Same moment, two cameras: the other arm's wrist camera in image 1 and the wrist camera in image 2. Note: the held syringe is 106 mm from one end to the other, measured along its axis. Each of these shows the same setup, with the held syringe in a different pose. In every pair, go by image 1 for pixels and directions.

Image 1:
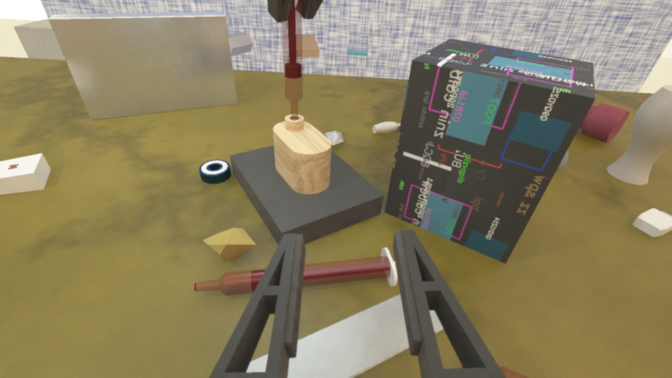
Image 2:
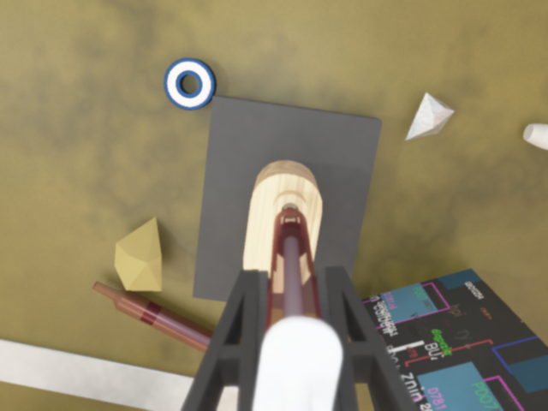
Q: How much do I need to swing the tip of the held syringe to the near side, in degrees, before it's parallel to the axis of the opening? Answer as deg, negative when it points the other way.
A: 0
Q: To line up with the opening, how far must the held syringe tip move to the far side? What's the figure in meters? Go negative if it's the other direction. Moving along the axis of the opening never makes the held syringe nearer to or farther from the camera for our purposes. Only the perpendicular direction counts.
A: 0.0003
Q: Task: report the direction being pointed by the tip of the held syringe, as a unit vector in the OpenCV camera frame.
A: [-0.04, 0.80, 0.60]

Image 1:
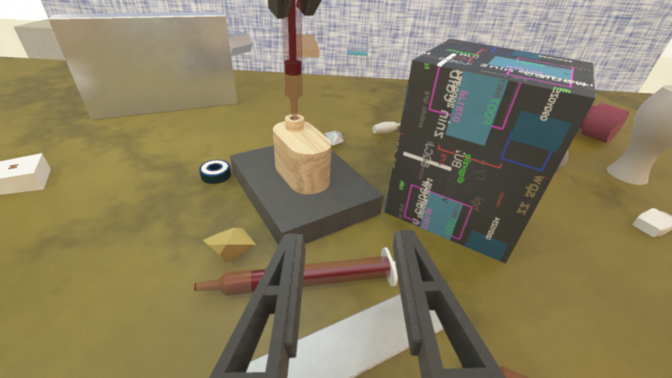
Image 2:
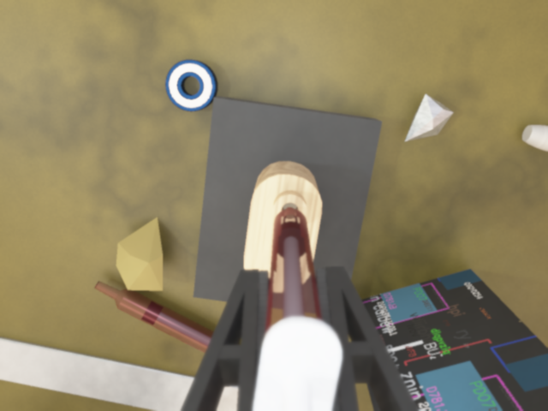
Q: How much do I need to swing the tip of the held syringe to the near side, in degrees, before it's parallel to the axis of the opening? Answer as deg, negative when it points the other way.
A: 0
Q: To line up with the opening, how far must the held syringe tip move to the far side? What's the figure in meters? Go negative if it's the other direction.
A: 0.0000
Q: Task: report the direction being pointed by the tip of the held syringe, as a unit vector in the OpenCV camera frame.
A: [-0.05, 0.80, 0.60]

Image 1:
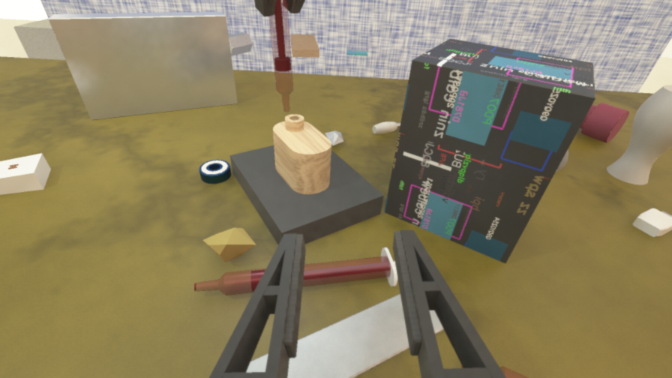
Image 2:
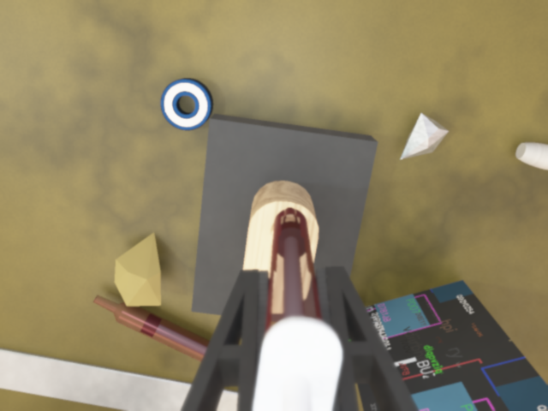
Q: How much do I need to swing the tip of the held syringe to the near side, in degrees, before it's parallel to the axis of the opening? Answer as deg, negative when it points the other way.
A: -2
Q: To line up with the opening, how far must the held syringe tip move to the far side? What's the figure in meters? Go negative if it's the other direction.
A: -0.0084
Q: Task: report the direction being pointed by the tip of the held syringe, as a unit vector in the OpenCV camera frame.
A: [0.00, 0.82, 0.57]
